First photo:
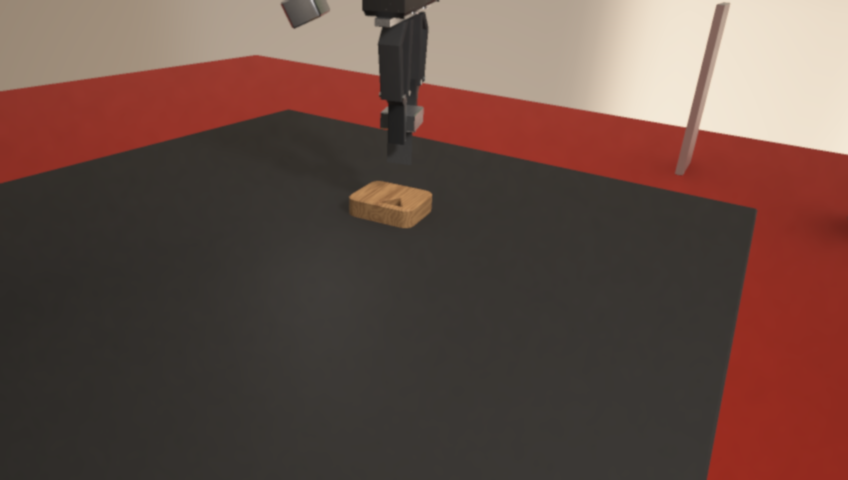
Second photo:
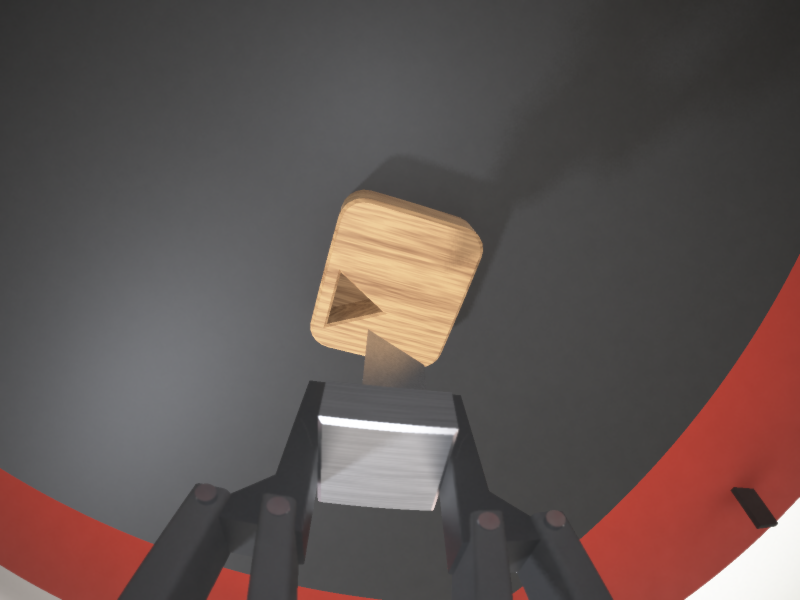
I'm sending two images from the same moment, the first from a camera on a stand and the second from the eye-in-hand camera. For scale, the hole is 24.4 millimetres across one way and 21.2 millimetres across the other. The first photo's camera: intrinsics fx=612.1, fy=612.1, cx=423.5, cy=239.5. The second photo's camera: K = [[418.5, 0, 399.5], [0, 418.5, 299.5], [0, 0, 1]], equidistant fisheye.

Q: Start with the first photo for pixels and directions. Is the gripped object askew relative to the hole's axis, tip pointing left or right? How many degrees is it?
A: 1° right

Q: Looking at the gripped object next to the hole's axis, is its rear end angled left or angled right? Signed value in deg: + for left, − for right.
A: 1

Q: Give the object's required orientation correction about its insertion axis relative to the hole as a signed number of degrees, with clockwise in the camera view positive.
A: 10°

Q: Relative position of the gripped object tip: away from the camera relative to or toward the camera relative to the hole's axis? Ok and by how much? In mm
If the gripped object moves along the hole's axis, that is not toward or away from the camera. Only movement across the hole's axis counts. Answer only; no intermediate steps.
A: 12 mm away

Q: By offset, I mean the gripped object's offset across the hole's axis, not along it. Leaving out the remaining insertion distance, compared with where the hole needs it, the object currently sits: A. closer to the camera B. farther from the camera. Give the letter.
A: B
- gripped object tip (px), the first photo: (401, 161)
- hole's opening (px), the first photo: (393, 201)
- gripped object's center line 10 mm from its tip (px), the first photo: (401, 151)
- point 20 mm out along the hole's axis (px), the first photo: (394, 181)
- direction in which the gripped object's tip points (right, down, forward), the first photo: [-0.04, 0.88, 0.46]
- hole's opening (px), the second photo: (350, 304)
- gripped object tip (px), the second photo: (384, 361)
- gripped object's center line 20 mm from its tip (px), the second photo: (383, 398)
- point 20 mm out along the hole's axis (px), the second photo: (347, 328)
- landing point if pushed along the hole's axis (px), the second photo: (382, 311)
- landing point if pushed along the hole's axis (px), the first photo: (399, 197)
